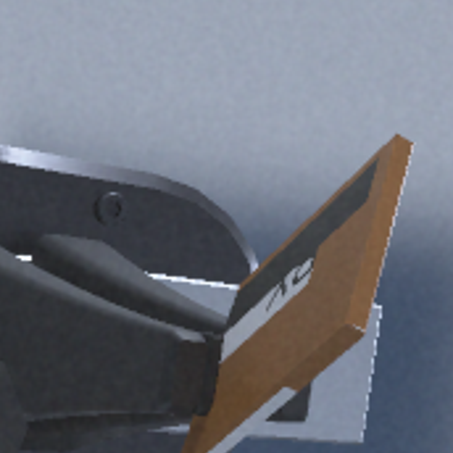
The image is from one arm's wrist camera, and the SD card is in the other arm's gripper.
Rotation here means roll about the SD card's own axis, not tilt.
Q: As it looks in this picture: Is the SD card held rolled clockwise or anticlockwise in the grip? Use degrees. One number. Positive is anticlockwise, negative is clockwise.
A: -23

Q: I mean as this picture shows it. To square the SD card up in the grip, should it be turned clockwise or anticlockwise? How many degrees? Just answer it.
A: Anticlockwise, 23°

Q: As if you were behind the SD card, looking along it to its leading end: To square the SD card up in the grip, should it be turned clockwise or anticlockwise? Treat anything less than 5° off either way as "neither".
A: Clockwise

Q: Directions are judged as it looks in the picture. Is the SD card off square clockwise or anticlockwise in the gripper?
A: Clockwise
